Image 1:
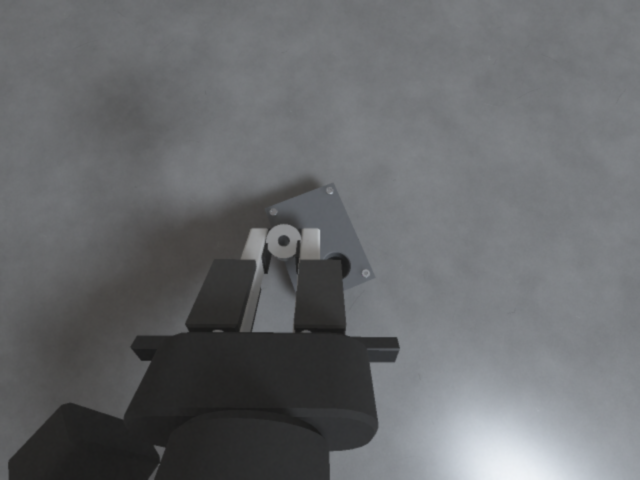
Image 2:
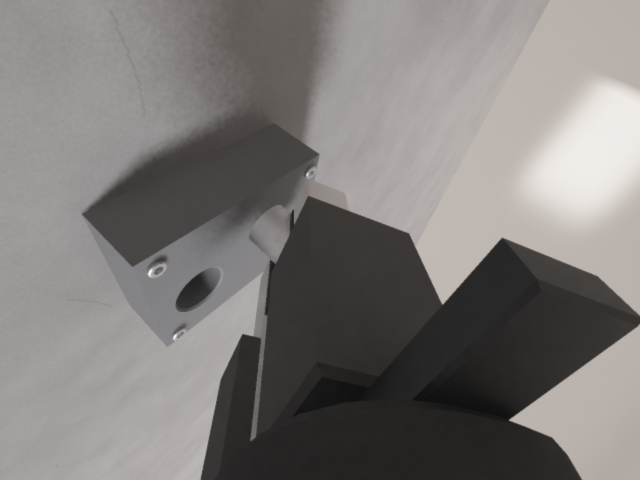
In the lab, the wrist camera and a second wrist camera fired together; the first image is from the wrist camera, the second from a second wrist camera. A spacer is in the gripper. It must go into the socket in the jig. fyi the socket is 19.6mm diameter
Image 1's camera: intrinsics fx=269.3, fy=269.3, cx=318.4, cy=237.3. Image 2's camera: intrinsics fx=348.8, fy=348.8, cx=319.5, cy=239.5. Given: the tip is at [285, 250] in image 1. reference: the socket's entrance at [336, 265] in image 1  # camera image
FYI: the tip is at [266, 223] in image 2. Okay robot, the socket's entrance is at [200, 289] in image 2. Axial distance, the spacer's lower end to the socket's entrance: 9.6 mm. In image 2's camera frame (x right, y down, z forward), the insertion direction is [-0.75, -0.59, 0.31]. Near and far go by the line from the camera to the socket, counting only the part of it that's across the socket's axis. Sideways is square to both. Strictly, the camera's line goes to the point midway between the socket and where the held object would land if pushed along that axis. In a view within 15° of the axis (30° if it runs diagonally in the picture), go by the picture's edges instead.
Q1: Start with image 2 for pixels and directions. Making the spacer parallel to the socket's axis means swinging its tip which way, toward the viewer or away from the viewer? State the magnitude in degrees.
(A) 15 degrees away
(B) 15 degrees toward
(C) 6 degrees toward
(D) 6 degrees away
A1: D
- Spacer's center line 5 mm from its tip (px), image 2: [277, 233]
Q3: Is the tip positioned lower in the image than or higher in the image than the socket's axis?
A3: Higher
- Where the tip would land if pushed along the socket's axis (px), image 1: [287, 252]
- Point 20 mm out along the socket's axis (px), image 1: [337, 261]
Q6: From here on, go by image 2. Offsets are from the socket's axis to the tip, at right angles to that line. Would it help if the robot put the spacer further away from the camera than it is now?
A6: Yes
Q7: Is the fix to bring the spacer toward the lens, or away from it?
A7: Away from the lens, 18 mm.
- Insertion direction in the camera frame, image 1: [0.02, 0.22, 0.97]
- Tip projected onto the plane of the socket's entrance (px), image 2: [246, 207]
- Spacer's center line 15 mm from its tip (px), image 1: [284, 244]
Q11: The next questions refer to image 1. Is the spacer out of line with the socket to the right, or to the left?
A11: left
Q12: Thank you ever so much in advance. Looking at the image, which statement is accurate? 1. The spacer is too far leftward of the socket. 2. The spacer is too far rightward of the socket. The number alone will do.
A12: 1
